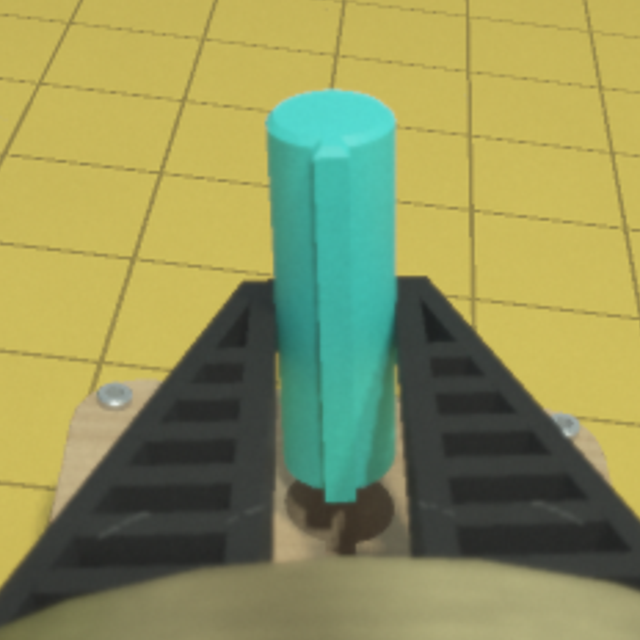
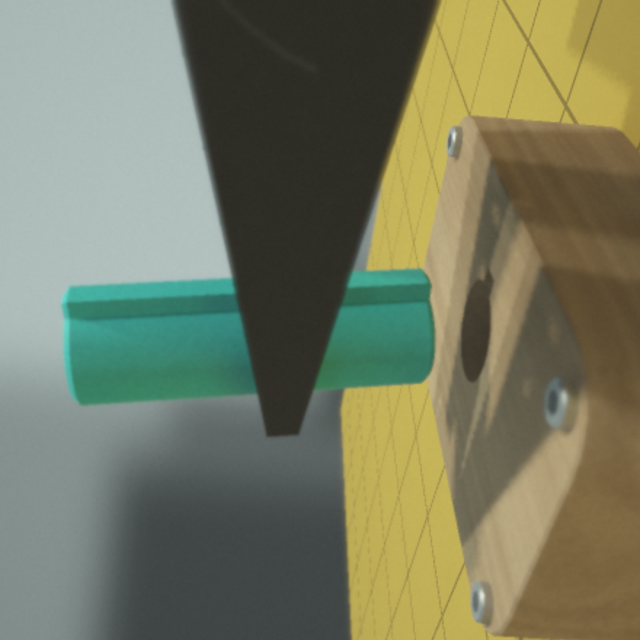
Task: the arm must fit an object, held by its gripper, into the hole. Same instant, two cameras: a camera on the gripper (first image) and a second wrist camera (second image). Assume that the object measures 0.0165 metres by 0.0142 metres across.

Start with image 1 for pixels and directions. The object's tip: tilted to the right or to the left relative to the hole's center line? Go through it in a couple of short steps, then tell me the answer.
Tip at (339, 460)
30 mm back along its center line: (334, 254)
If it were straight, that would be at (365, 265)
The difference has a component of 32.7 px to the left
At about 8.67 px/mm, that's 32.7 / 8.67 = 3.8 mm
Its tail end leans asin(3.8 / 30) = 7° that way, so its tip points to the right
Answer: Right

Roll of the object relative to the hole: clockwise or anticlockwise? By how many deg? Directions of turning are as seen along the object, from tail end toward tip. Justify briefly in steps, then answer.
Across its tip, its midline runs from (291, 461) to (388, 458)
Matched to the hole, that would run from (291, 461) to (388, 458)
So it's rolled about 0°
Answer: 0°

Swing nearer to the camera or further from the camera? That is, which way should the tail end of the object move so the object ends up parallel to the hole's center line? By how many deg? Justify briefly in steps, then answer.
If it were straight, the object would be seen about 49° from end-on
It's seen about 53° from end-on
Its tail end leans 53 - 49 = 4° further from the camera, so its tip points nearer to the camera
Answer: Nearer, 4°

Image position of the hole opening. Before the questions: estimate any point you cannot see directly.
(339, 504)

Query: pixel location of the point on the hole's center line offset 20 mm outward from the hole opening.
(355, 385)

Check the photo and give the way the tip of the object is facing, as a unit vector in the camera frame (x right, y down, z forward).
[0.01, 0.83, 0.56]

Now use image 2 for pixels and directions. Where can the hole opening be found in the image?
(474, 331)

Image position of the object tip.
(422, 332)

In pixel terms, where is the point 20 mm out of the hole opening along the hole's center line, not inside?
(332, 320)

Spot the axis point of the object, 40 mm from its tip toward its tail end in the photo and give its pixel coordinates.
(131, 349)

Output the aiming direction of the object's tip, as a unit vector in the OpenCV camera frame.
[0.99, -0.06, 0.09]

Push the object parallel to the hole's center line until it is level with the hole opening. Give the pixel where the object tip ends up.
(475, 336)

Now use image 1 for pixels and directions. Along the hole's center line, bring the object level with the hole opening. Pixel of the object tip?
(334, 502)
